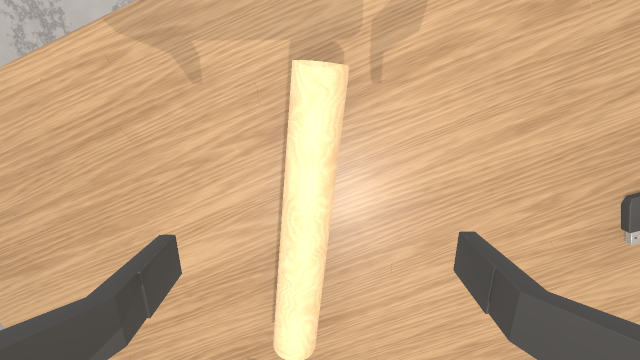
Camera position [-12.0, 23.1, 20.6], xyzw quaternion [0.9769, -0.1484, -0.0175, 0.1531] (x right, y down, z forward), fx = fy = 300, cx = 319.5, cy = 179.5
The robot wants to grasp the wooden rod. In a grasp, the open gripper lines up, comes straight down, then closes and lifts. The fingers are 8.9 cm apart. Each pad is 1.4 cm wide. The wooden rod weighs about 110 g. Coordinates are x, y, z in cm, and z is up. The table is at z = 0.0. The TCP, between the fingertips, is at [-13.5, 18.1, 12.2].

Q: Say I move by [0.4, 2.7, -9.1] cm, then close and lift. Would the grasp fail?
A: Yes.
